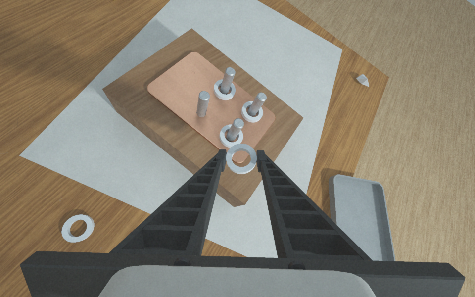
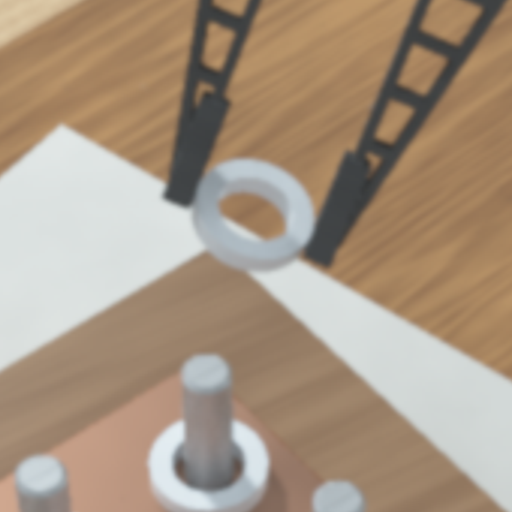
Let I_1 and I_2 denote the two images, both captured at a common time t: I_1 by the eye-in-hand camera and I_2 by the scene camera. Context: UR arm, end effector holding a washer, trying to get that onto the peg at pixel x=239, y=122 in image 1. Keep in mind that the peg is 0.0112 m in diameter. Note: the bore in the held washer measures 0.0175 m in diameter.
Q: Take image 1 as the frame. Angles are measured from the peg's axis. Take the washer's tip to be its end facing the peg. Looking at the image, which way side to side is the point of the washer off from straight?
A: Right
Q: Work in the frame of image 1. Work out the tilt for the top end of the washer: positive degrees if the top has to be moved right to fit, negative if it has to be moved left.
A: +15°
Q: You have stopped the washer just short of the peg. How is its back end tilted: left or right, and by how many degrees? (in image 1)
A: Left, 15°
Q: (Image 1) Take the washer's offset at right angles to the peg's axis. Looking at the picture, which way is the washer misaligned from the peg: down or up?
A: Down
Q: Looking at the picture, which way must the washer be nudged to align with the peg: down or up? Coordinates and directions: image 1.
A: Up
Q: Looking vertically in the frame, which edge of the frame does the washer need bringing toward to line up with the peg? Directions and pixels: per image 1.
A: The top edge
